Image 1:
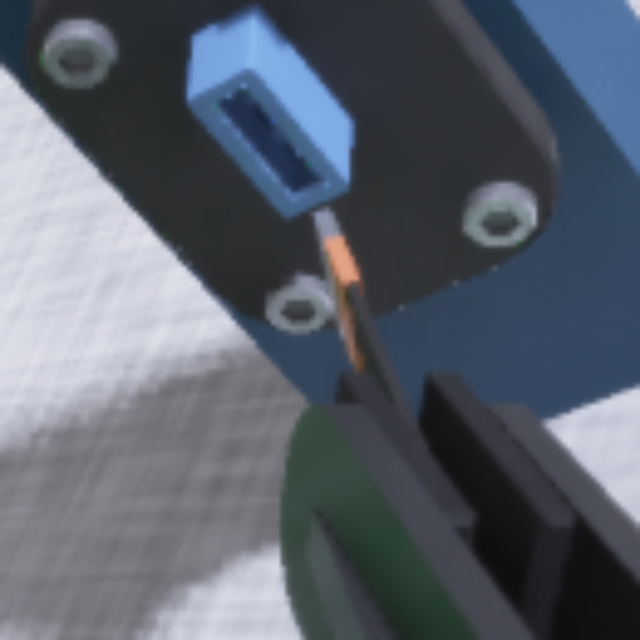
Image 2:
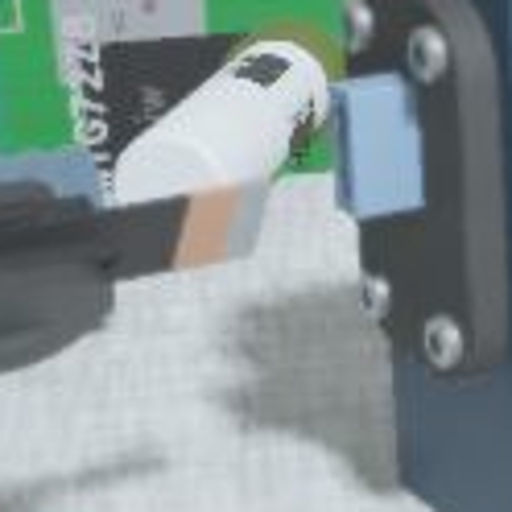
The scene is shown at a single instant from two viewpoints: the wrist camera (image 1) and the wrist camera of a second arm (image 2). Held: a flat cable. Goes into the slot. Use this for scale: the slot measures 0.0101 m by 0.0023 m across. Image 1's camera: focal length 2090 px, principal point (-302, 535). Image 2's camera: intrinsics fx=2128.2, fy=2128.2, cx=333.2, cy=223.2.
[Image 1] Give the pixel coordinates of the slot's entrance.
(269, 145)

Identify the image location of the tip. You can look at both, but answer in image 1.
(333, 266)

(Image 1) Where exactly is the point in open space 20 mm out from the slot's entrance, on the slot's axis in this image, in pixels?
(259, 340)

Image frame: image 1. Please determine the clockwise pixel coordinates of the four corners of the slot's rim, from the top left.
(215, 106), (244, 91), (321, 183), (293, 197)

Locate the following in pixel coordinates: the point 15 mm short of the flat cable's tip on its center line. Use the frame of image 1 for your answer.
(379, 379)

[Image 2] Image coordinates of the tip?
(259, 216)

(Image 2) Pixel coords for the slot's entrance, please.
(341, 151)

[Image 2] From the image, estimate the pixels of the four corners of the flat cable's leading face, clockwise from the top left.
(267, 176), (273, 182), (252, 256), (246, 250)

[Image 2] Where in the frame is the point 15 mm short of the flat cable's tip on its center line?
(136, 241)

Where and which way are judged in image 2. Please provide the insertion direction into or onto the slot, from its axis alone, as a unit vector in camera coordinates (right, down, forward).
[0.91, -0.18, 0.36]

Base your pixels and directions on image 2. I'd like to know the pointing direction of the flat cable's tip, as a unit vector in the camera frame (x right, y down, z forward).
[0.76, -0.16, 0.63]

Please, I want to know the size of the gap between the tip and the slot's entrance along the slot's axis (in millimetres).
11 mm

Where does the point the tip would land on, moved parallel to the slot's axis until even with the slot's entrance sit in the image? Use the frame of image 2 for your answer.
(355, 197)

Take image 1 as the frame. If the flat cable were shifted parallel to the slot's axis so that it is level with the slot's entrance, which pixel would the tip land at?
(335, 166)

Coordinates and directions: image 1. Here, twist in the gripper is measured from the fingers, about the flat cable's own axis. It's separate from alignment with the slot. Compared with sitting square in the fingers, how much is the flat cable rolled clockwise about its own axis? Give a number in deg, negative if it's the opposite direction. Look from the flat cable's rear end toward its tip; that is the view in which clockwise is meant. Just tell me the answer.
-19.9

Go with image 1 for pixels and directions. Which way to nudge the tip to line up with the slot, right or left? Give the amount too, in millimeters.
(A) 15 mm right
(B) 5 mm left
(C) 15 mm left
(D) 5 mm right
B

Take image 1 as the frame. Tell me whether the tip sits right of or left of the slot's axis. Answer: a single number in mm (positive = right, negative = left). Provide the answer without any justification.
5

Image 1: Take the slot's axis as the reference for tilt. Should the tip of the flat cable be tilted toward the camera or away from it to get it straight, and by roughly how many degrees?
Toward the camera, 13.8°

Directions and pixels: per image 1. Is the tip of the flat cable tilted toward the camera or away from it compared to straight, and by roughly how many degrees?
Away from the camera, 13.8°

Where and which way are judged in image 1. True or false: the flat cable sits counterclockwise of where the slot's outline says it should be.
False.

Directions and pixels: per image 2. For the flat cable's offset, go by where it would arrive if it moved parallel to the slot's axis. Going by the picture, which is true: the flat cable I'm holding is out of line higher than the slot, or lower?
lower

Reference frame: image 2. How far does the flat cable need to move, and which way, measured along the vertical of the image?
5 mm toward the top
